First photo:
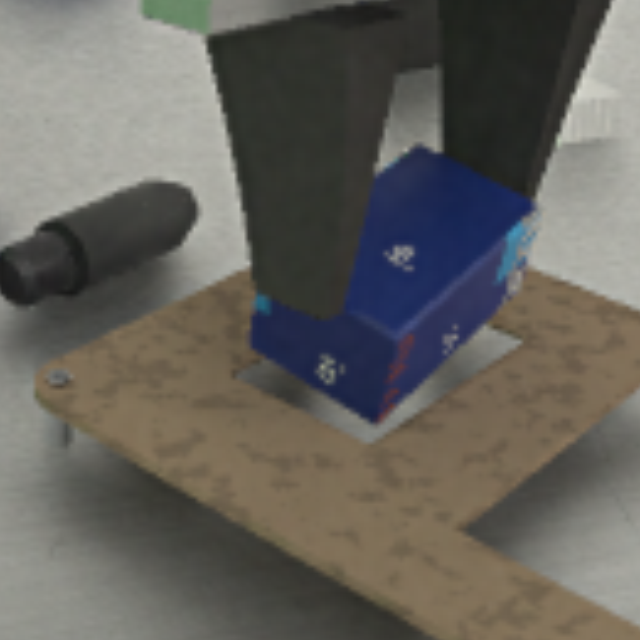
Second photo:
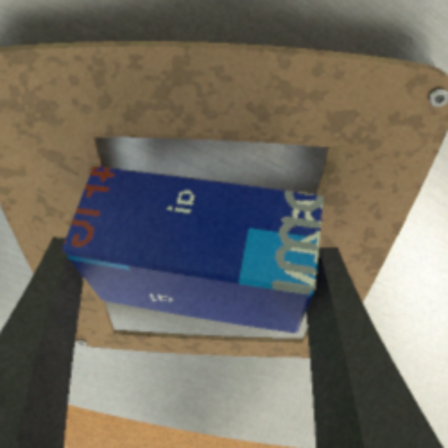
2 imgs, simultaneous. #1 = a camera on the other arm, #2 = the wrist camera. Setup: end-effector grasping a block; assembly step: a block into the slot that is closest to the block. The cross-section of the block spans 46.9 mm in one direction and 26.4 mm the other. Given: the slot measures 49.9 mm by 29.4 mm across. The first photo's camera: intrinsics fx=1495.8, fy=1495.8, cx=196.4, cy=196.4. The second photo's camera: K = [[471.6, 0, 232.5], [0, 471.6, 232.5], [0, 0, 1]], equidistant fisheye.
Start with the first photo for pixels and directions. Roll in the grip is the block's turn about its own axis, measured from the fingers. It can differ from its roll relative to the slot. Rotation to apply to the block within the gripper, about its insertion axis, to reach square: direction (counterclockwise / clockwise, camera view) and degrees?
clockwise, 7°
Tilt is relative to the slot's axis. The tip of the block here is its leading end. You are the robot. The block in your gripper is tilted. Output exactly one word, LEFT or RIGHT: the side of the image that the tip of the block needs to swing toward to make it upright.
RIGHT
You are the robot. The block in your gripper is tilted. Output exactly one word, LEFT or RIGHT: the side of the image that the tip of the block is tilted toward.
LEFT
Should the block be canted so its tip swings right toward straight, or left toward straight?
Right
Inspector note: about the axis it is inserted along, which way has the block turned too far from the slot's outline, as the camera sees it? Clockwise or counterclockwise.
counterclockwise
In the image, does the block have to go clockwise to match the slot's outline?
Yes.
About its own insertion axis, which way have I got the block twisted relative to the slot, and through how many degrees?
Counterclockwise, through 3 degrees.
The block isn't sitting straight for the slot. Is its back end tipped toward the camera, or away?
Toward
